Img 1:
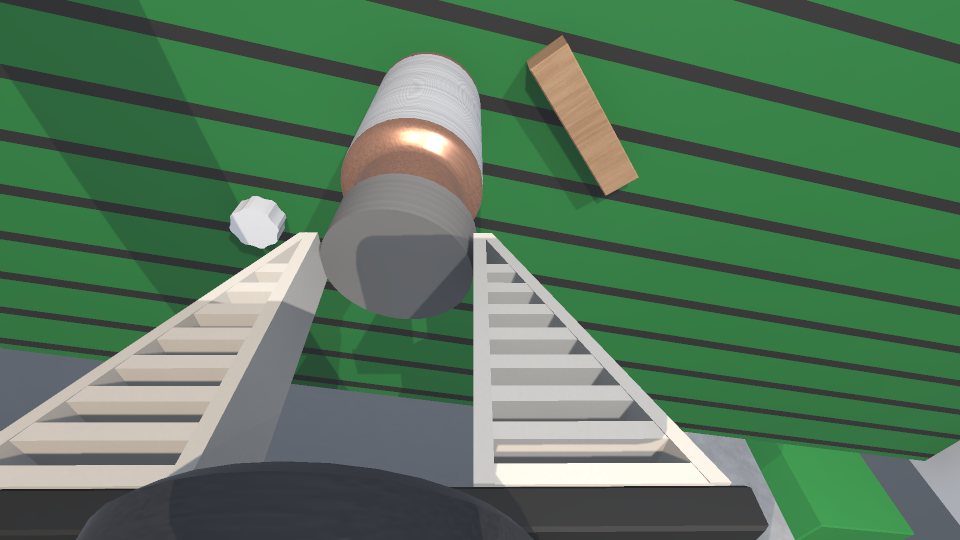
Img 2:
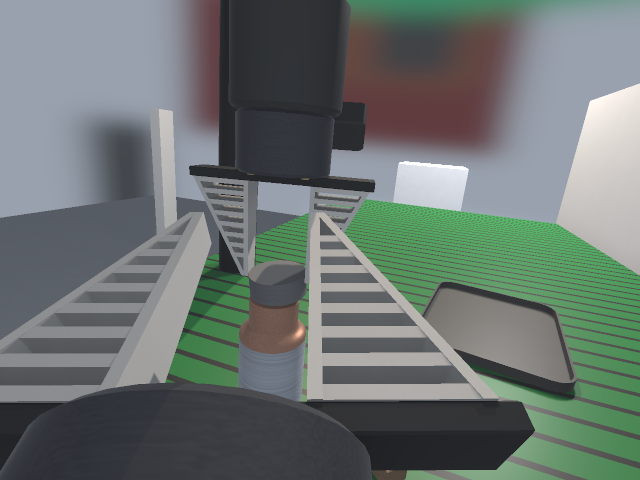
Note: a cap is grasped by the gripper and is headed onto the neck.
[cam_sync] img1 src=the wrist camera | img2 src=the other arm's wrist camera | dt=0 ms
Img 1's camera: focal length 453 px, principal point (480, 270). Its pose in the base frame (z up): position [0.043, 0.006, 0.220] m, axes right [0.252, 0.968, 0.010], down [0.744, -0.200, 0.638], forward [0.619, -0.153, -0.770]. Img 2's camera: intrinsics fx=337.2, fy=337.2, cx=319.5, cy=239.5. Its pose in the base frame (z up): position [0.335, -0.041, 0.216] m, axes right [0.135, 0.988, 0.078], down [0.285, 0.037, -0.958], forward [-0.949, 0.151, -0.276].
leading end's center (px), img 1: (407, 232)
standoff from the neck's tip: 3.7 mm
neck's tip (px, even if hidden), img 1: (403, 234)
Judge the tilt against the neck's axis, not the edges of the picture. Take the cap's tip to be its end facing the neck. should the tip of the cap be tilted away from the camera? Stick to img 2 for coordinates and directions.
no
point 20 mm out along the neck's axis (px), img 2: (275, 271)
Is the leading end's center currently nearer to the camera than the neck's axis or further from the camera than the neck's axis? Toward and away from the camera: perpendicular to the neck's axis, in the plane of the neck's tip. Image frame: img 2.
further
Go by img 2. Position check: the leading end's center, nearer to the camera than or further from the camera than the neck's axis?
further
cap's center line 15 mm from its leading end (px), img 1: (397, 268)
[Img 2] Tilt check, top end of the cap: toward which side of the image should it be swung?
Right
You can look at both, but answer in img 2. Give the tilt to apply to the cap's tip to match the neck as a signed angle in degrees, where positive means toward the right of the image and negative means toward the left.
-5°
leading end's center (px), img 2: (278, 291)
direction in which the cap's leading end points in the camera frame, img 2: [0.01, 0.94, 0.35]
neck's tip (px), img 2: (274, 297)
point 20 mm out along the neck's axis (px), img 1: (394, 277)
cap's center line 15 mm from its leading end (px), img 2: (277, 272)
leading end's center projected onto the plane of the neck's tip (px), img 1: (408, 225)
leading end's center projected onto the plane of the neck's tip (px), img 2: (278, 296)
